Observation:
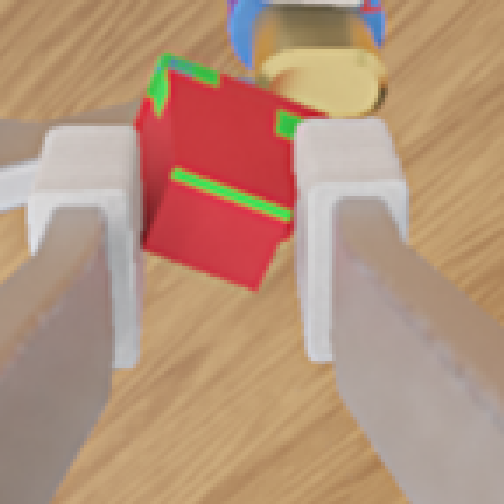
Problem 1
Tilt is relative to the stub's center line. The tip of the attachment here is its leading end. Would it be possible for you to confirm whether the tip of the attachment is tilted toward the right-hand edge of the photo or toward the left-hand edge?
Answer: It is tilted toward the right-hand edge.
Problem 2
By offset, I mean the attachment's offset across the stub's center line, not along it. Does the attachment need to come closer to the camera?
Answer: No.
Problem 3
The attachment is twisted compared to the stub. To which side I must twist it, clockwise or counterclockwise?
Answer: Counterclockwise
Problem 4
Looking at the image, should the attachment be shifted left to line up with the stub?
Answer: No
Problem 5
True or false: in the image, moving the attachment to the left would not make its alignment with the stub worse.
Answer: False
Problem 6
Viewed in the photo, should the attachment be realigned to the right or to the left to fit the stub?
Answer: Right
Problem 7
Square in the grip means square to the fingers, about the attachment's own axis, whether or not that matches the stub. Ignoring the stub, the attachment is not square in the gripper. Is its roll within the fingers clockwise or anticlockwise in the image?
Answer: Clockwise
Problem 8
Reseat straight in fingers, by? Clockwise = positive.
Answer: -22°
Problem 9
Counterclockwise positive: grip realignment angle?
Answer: +22°
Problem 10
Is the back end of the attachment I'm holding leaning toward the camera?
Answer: Yes.
